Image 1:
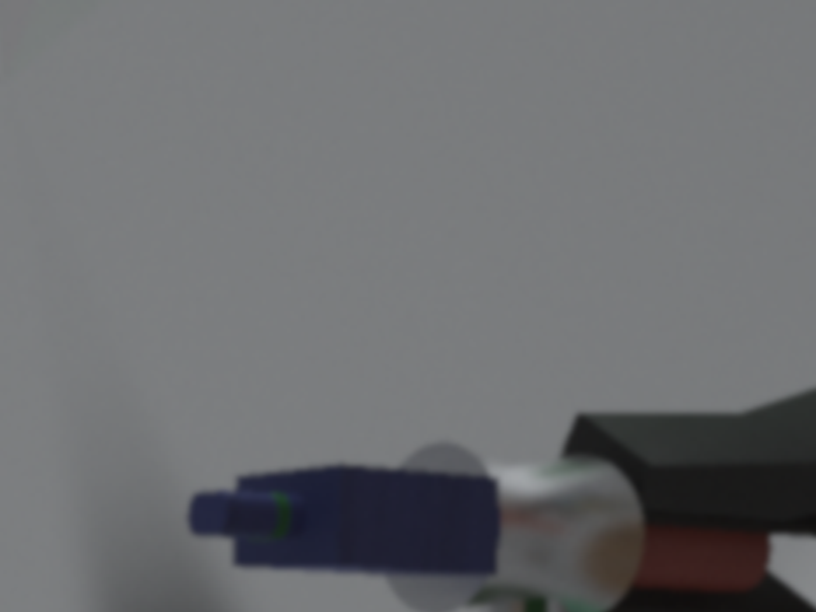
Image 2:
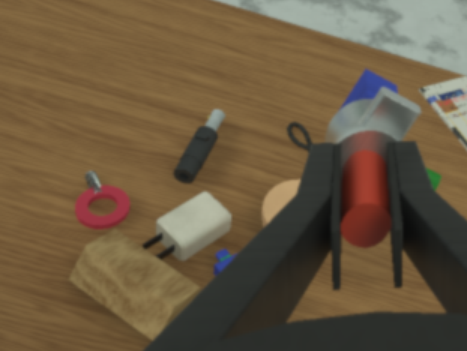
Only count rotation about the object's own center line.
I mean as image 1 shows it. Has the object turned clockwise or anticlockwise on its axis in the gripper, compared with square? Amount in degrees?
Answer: Anticlockwise, 31.3 degrees

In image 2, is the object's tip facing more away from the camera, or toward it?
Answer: Away

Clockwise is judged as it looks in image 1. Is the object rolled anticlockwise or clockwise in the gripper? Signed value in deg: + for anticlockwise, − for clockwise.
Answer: 31.3

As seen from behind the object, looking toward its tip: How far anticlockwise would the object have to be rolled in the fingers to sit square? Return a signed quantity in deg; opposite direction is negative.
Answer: 31.3
